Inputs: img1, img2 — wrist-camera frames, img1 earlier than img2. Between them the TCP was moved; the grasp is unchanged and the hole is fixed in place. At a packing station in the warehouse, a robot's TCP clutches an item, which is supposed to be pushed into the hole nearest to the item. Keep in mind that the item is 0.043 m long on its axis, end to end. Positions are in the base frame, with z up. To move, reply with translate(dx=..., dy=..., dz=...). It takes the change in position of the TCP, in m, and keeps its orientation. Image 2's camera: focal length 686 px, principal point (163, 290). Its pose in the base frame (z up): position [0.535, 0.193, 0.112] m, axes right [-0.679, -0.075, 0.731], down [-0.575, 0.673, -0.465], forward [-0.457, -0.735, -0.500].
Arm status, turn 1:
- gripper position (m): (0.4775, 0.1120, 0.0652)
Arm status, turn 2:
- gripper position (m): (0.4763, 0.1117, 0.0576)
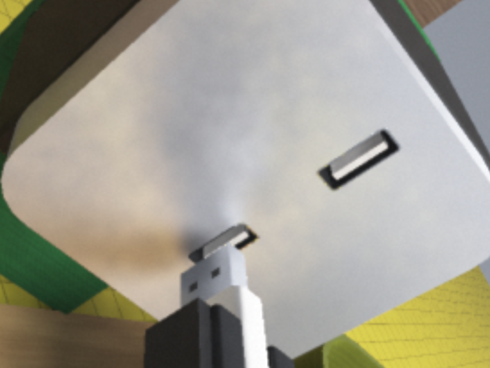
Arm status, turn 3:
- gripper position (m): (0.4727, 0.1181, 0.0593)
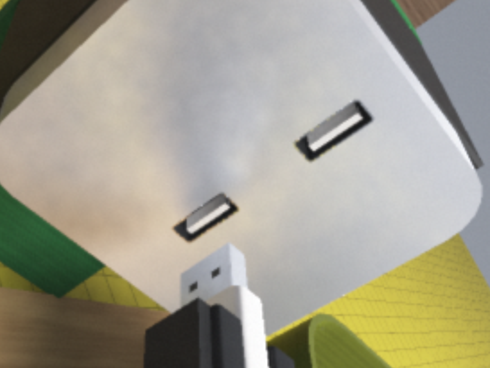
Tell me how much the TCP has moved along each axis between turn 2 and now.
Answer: (-0.0036, 0.0064, 0.0017)
